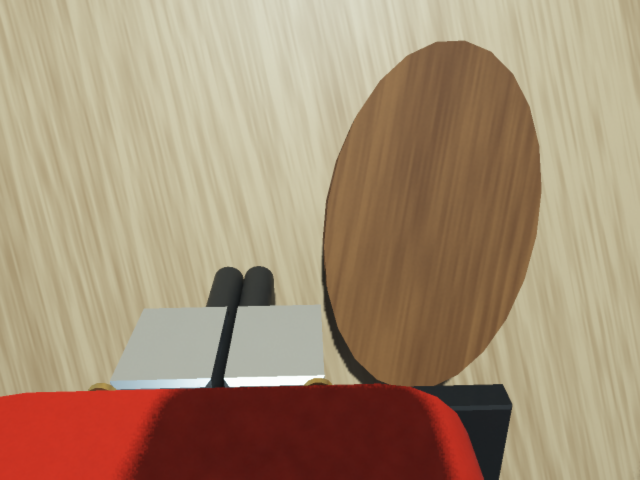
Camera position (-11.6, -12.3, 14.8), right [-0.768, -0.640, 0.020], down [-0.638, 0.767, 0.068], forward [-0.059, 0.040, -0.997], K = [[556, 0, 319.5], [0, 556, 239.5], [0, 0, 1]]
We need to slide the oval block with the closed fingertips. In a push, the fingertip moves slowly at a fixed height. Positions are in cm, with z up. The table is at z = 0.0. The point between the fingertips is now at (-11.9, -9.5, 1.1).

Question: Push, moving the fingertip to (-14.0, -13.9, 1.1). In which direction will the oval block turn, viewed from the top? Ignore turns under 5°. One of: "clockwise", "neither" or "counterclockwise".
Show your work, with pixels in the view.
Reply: The push goes from (245, 297) to (425, 214).
In the view, it goes mostly right.
The center of mass is at (425, 217).
The push's line passes through the center of mass.
Pushing right, through the center of mass, slides it with almost no turn.
Answer: neither

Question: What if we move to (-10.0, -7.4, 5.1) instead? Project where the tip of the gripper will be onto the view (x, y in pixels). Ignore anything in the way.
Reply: (64, 358)

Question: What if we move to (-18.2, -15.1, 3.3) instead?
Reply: (635, 300)

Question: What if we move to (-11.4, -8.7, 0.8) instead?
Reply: (213, 307)

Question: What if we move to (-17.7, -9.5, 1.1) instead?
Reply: (424, 442)
